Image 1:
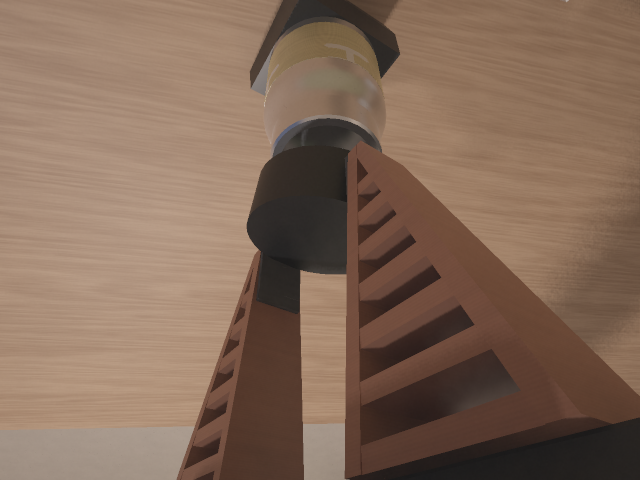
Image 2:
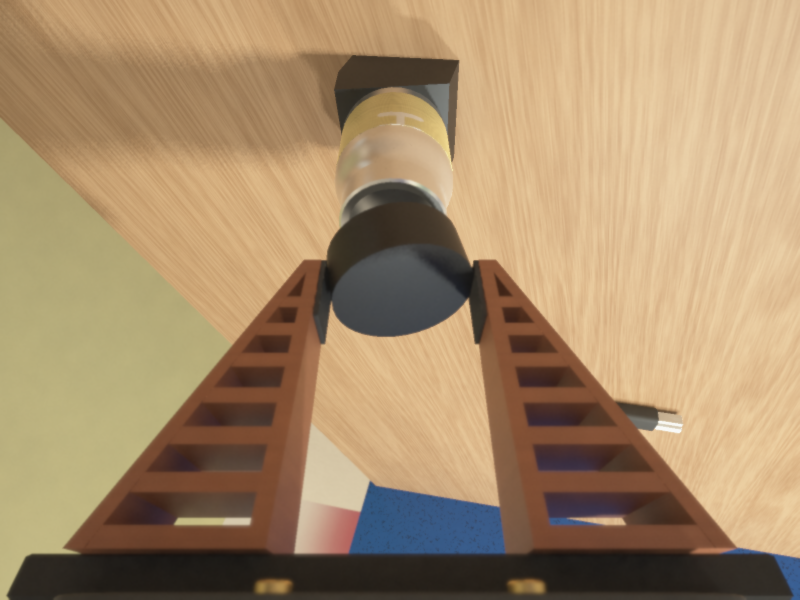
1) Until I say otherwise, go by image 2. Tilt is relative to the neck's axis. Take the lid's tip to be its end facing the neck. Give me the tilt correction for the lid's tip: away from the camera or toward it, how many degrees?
Away from the camera, 2°

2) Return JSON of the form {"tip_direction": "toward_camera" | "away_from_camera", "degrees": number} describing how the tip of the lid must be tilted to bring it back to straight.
{"tip_direction": "away_from_camera", "degrees": 2}

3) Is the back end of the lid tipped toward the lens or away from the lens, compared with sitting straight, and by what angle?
Away from the lens, 2°

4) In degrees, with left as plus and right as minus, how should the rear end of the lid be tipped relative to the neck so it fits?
+11°

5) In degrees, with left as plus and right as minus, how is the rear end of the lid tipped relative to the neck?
-11°

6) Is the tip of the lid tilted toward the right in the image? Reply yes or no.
no
